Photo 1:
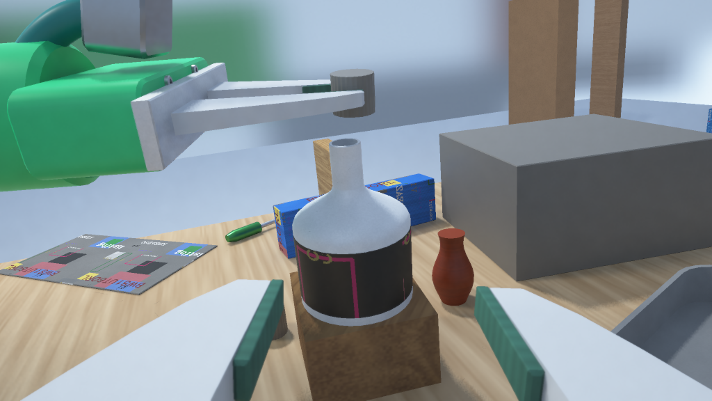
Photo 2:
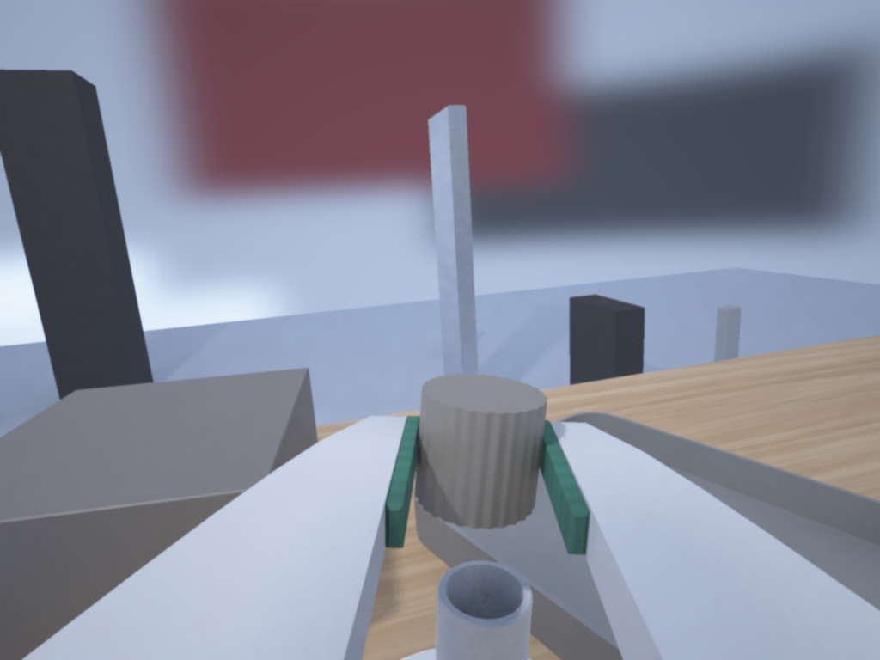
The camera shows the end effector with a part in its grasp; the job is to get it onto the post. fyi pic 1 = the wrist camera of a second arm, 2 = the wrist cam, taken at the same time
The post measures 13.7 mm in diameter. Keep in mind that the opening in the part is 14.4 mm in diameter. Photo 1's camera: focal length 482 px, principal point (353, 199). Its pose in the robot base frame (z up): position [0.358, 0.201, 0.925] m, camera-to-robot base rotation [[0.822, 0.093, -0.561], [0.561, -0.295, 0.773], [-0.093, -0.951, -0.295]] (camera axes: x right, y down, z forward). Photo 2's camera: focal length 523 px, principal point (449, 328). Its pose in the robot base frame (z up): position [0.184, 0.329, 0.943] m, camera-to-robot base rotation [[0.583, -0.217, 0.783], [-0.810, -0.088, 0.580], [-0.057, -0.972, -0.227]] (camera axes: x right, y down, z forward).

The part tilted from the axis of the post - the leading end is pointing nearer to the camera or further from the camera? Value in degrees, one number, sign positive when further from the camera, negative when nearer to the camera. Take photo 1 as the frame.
3

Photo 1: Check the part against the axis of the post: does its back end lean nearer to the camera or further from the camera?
Nearer

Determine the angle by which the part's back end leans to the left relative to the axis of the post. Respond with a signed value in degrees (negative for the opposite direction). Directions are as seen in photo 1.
-1

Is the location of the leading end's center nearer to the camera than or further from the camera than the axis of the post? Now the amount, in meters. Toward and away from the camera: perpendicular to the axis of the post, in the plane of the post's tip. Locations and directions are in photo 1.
Further, 0.0018 m

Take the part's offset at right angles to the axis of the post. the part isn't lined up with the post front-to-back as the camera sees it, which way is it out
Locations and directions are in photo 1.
back, away from the camera
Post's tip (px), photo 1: (344, 142)
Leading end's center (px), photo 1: (354, 112)
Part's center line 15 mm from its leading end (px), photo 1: (352, 75)
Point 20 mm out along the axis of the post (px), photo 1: (340, 94)
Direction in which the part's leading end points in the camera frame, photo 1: [0.05, 0.91, 0.42]
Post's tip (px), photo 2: (484, 589)
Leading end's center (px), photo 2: (474, 494)
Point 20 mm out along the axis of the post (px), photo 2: (491, 462)
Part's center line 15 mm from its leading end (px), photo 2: (483, 398)
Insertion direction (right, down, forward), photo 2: [-0.03, 0.98, 0.21]
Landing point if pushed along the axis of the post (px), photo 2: (471, 567)
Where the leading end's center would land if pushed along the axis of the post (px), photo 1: (356, 140)

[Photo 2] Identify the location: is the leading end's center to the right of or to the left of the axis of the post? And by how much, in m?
Left, 0.0021 m
